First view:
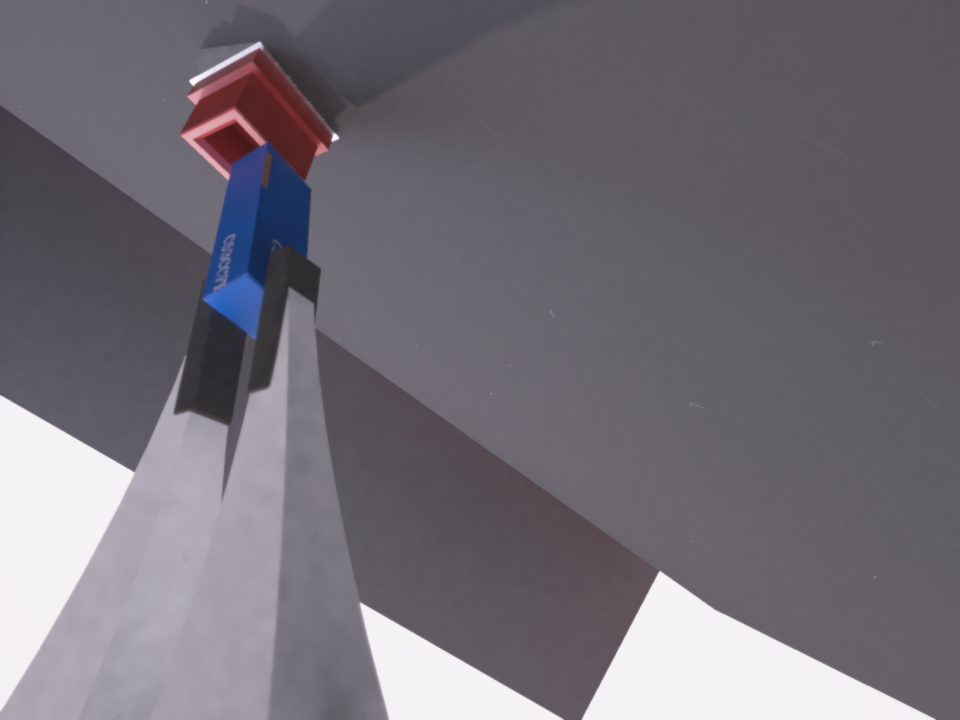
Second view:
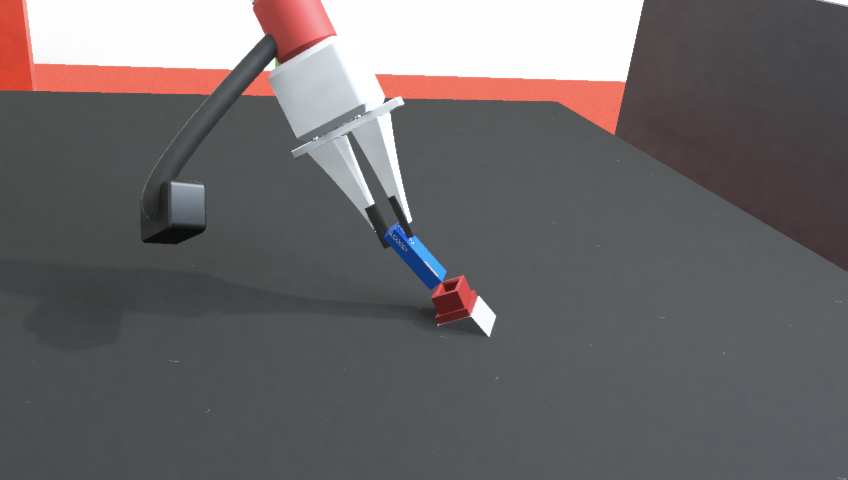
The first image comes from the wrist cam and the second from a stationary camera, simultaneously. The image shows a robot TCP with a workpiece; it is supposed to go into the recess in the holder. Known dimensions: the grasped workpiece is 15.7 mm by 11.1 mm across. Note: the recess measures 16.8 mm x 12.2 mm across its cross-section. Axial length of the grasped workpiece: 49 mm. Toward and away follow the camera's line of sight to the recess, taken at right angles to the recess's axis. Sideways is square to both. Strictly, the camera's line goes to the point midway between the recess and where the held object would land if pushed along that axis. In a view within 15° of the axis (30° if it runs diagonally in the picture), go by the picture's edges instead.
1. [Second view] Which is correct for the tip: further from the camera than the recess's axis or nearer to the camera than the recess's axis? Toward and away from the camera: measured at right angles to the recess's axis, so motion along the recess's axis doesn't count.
Further
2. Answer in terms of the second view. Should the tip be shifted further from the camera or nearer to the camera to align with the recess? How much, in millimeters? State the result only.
7.2 mm nearer
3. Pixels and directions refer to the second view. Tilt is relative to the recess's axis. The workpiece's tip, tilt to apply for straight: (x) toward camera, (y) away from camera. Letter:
y
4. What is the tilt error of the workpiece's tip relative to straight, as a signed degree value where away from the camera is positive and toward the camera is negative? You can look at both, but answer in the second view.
-5°
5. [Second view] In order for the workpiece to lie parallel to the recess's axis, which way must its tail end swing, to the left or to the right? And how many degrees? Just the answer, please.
17° right
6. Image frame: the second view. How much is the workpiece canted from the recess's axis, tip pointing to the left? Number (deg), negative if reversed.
-17
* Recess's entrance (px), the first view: (243, 159)
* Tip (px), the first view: (272, 176)
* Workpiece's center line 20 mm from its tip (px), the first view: (266, 224)
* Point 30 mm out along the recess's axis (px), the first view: (201, 248)
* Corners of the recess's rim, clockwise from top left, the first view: (200, 141), (235, 124), (284, 176), (251, 190)
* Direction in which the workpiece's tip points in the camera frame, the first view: [-0.15, -0.74, 0.65]
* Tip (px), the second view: (438, 281)
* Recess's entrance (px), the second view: (447, 286)
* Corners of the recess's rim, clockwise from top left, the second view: (442, 283), (458, 278), (453, 289), (436, 294)
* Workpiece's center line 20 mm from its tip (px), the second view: (419, 259)
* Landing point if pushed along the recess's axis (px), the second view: (440, 285)
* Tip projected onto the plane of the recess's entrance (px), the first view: (277, 166)
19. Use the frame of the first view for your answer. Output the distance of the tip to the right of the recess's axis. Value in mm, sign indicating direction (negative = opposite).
7.7
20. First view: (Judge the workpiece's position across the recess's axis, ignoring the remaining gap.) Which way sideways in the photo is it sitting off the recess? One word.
right
